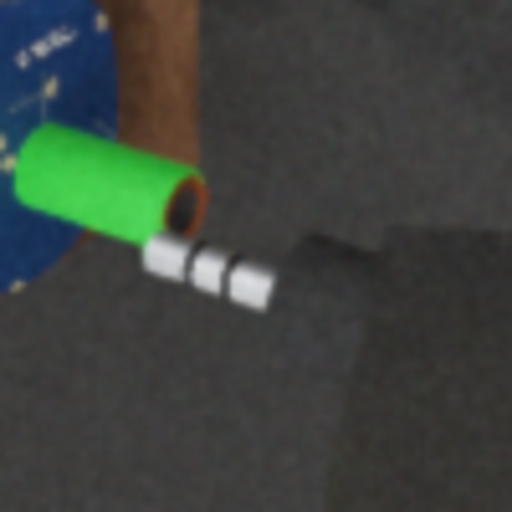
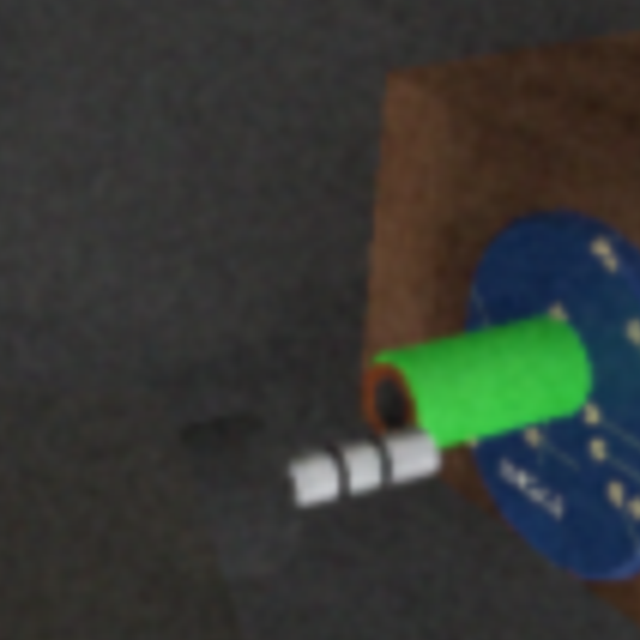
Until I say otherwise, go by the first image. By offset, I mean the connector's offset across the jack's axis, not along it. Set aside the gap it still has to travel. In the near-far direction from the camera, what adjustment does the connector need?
Move it farther from the camera.
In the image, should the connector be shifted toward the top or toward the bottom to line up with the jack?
Toward the top
